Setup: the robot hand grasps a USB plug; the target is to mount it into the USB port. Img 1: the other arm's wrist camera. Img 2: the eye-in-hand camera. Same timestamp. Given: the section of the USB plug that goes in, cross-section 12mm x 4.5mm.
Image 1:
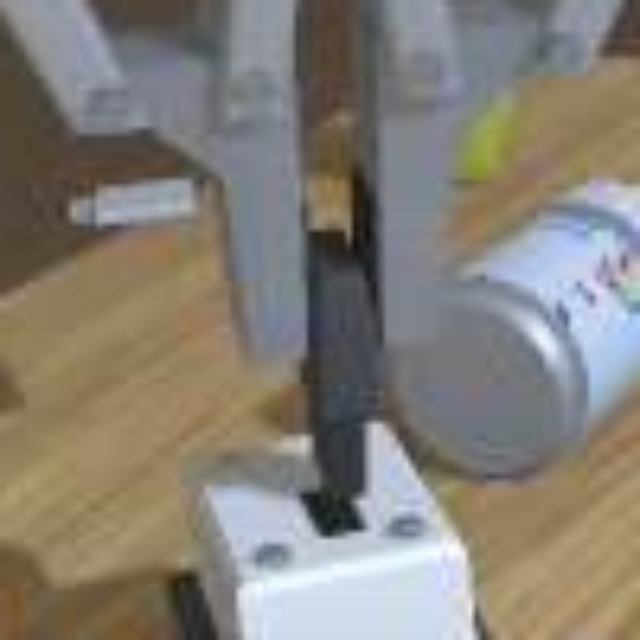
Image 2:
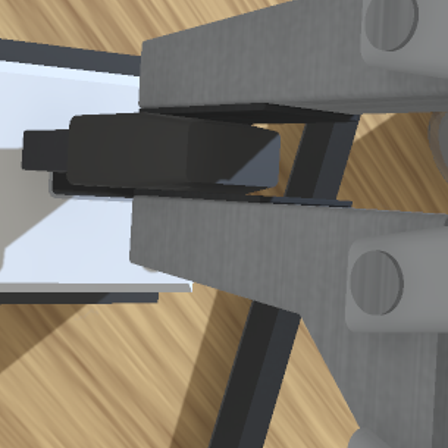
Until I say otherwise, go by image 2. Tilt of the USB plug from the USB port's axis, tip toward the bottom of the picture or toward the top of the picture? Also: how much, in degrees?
3° down

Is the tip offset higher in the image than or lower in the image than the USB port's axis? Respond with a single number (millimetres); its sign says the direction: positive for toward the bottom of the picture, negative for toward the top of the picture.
-2.1

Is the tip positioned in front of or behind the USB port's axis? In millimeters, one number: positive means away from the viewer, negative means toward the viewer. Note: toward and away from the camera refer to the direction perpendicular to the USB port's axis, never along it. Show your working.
Image 2: tip at [66, 153], USB port at [102, 175]
Image 1: tip at [338, 473], USB port at [332, 511]
Let g be the gap along the axis, d the offset away from image 2's camera, and s the offset downward in image 2
s ≈ -2.1 mm
In image 2 it looks -4.4 mm out along the axis: 0.42 g + 0.91 d + 0.02 s = -4.4
In image 1 it looks 4.4 mm out along the axis: 0.9 g - 0.44 d - 0.06 s = 4.4
Solving: g = 2.0 mm, d = -5.7 mm
Answer: -5.7

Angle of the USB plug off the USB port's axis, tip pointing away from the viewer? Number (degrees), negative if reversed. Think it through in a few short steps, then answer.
Tip at [66, 153]
30 mm back along its center line: [234, 155]
If it were straight, that would be at [192, 165]
The difference has a component of 42.2 px away from the viewer
At about 9.28 px/mm, that's 42.2 / 9.28 = 4.5 mm
Its back end leans asin(4.5 / 30) = 9° that way, so its tip points toward the viewer
Answer: -9
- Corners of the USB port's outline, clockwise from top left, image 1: [299, 493], [341, 485], [366, 529], [322, 538]
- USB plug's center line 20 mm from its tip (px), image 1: [332, 329]
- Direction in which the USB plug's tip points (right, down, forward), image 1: [0.04, 0.85, 0.53]
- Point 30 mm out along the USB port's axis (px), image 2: [231, 192]
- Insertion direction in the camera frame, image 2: [-0.49, -0.06, 0.87]
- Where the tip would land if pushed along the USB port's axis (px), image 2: [60, 152]
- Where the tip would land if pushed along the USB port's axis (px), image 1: [340, 488]

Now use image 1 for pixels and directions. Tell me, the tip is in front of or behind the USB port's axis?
Behind

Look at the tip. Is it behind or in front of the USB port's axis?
Behind

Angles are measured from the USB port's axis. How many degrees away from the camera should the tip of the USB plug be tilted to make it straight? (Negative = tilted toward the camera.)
-8°
